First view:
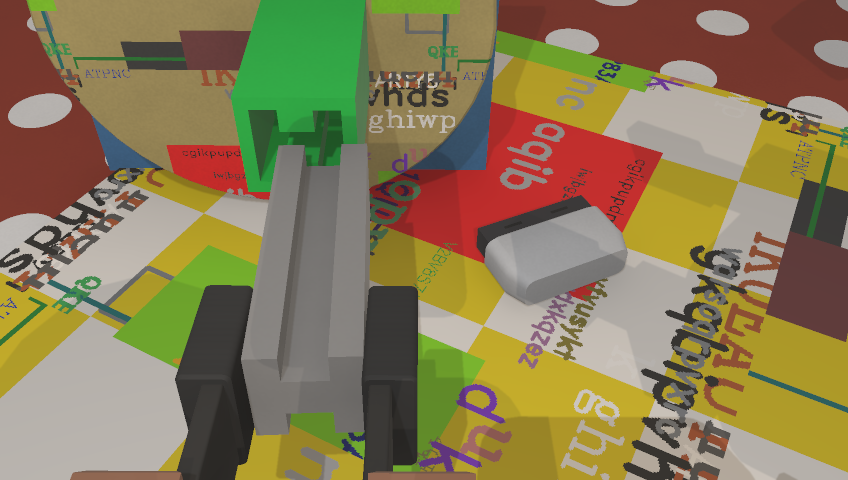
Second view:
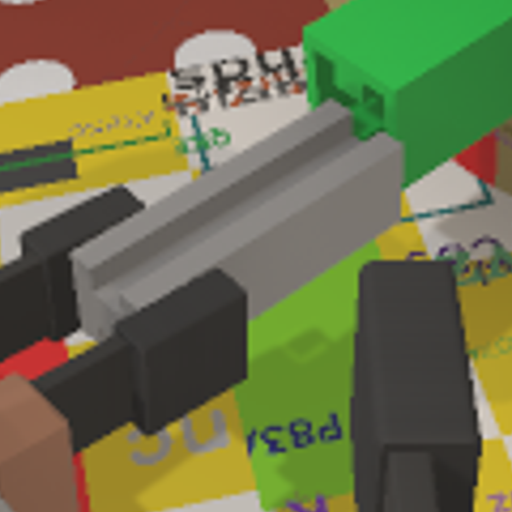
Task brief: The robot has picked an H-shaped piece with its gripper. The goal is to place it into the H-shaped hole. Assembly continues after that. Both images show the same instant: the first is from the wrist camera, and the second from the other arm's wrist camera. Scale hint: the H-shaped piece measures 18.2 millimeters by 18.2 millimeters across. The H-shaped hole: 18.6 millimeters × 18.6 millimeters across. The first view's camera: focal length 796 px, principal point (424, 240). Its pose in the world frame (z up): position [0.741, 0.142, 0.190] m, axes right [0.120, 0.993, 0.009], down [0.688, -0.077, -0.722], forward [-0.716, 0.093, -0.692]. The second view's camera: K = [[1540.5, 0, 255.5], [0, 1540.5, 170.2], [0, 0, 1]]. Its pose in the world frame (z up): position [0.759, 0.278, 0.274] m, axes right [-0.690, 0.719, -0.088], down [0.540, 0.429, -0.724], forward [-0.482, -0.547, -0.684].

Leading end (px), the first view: (326, 180)
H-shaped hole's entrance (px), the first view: (299, 147)
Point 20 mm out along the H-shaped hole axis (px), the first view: (287, 211)
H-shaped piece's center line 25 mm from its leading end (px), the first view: (319, 256)
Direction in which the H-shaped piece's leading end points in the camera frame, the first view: [-0.05, -0.63, 0.77]
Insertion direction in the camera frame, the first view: [0.00, -0.69, 0.72]
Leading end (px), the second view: (366, 160)
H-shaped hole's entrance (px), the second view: (350, 111)
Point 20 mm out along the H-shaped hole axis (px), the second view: (265, 165)
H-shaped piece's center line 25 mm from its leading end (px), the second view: (264, 224)
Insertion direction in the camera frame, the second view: [0.77, -0.49, 0.41]
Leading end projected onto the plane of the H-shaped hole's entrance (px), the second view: (371, 157)
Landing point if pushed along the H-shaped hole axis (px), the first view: (326, 176)
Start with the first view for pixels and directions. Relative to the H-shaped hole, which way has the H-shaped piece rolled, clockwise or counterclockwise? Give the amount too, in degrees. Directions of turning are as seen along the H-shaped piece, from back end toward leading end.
0.0°
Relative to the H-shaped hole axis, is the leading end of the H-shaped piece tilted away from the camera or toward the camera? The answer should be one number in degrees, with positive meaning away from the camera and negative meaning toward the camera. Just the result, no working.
4.9
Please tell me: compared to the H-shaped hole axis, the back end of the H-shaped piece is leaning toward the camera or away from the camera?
Toward
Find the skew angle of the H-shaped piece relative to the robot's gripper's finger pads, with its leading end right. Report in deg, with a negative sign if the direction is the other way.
-2.5
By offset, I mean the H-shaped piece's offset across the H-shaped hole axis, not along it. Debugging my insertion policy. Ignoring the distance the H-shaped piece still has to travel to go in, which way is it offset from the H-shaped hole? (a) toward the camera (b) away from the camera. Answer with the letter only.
b
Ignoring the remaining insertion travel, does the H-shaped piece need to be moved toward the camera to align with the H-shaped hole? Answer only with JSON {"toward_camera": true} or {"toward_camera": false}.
{"toward_camera": true}
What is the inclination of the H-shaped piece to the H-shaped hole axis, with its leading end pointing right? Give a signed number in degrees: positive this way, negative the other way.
-1.5
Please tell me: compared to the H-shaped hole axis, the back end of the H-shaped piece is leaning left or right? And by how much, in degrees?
1.5° right
